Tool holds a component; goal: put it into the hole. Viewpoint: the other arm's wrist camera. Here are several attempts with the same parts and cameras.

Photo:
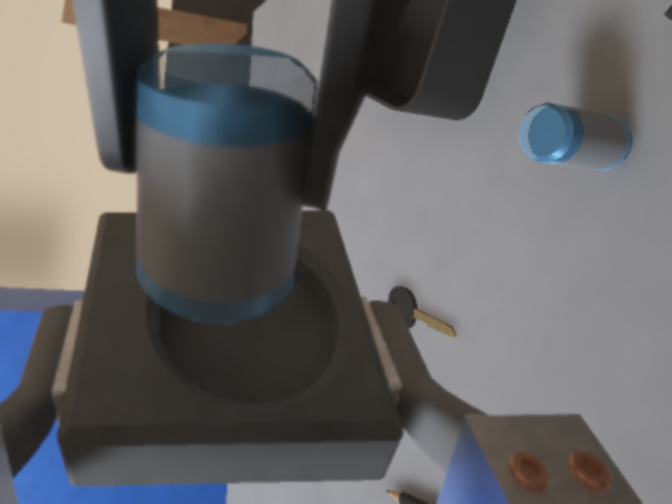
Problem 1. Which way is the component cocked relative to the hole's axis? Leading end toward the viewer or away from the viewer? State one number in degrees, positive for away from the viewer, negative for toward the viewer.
-14
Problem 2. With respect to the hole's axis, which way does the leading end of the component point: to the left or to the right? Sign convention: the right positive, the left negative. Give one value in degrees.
-1
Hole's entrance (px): (247, 304)
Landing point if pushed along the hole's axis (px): (212, 320)

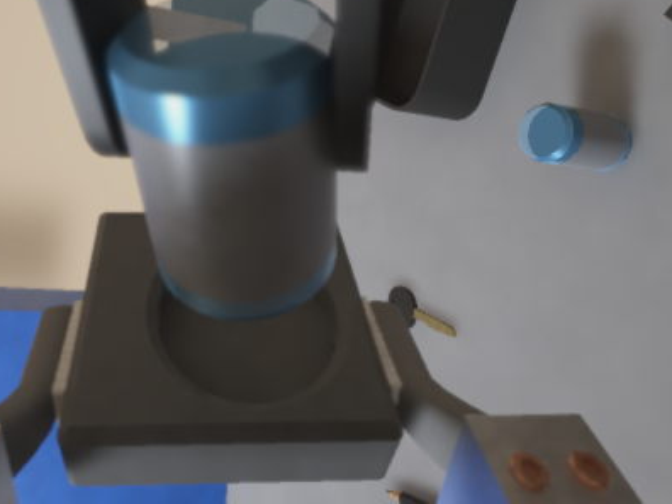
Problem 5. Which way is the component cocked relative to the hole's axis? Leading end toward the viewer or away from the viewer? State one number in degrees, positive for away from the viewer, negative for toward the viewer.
0
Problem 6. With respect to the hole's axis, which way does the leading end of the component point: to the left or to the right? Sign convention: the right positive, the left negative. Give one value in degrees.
8
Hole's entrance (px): (247, 304)
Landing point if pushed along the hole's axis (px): (238, 344)

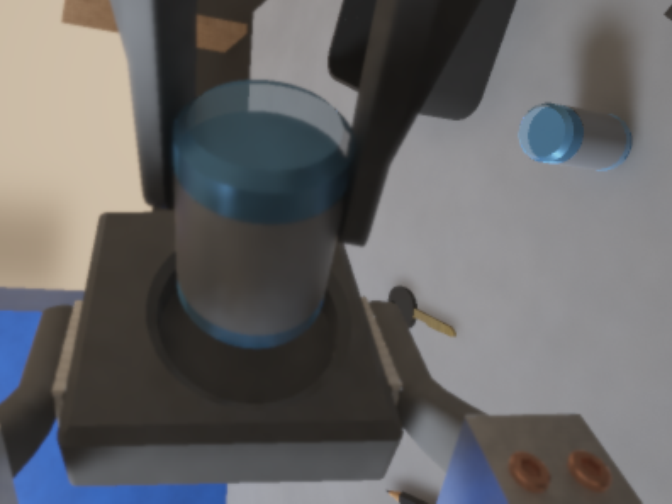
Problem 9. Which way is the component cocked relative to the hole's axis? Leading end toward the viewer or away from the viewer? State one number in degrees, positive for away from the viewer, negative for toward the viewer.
0
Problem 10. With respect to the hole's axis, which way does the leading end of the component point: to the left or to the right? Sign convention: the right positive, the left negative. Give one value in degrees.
0
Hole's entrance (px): (247, 304)
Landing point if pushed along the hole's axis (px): (247, 304)

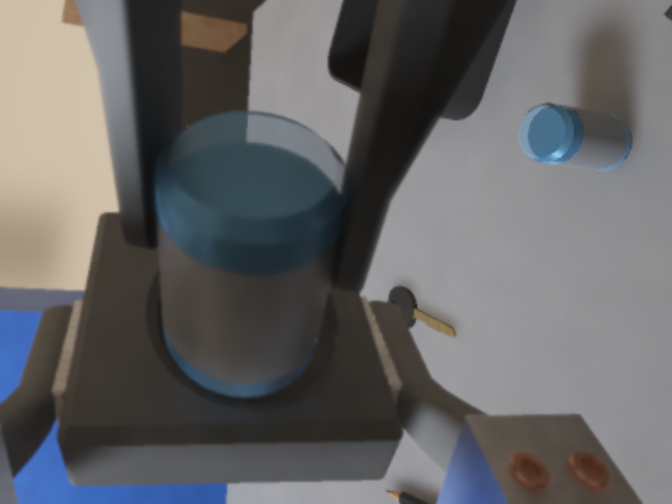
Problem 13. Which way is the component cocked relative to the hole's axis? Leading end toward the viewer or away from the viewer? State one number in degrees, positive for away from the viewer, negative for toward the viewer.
0
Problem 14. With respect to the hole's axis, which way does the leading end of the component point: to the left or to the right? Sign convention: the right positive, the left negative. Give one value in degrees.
0
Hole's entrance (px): (247, 304)
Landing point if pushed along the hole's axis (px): (238, 338)

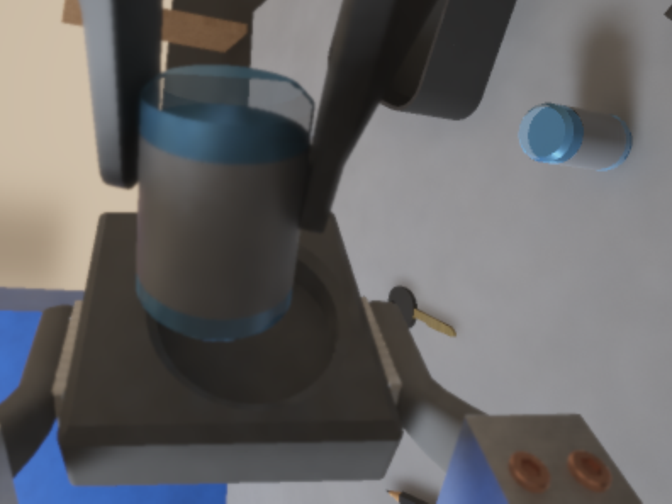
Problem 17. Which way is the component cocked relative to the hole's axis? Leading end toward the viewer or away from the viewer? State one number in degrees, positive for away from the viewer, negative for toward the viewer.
-16
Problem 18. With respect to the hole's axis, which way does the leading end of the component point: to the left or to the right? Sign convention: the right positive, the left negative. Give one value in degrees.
-1
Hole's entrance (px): (247, 304)
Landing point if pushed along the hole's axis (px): (212, 325)

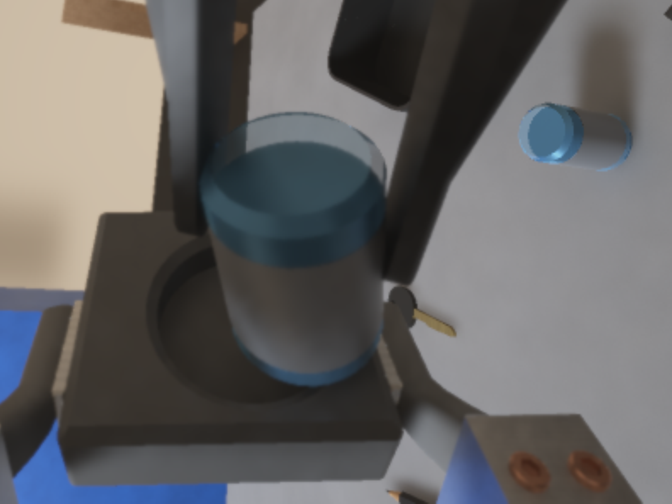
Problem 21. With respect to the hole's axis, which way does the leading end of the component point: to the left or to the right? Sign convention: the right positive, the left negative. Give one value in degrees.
10
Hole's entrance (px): (247, 304)
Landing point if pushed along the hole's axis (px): (303, 325)

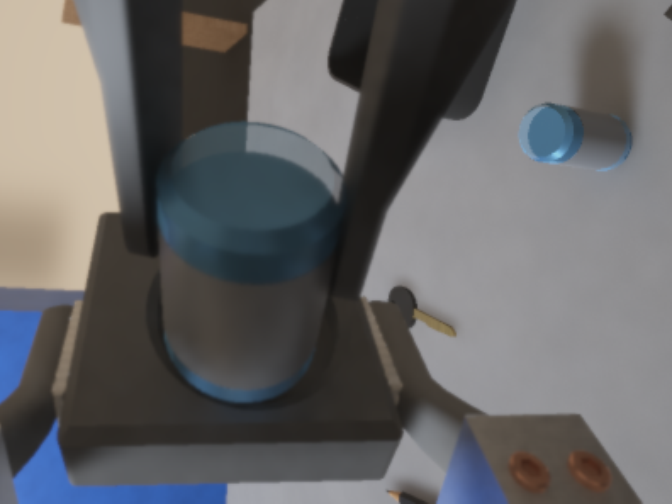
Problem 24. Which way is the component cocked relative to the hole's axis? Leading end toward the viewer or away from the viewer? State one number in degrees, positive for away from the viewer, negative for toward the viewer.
0
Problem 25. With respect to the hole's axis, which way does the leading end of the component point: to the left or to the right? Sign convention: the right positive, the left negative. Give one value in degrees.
0
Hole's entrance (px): (247, 304)
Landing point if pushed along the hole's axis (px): (238, 336)

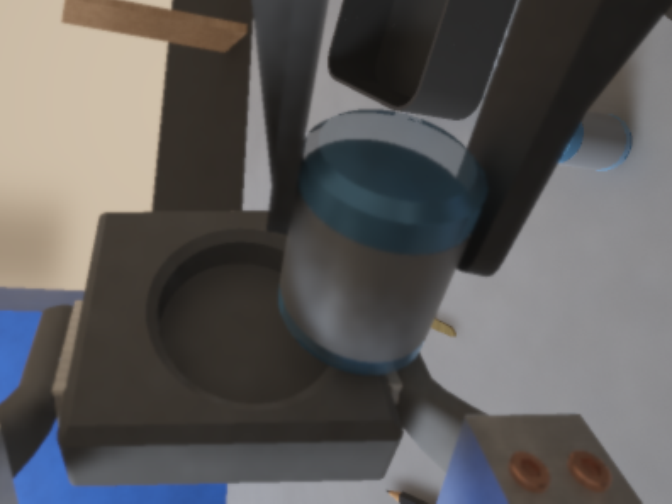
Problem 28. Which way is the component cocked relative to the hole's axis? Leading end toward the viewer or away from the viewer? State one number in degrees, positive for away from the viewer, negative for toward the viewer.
-2
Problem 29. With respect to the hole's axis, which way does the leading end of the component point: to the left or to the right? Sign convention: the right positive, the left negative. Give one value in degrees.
-1
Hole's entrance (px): (247, 304)
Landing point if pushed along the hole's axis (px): (347, 314)
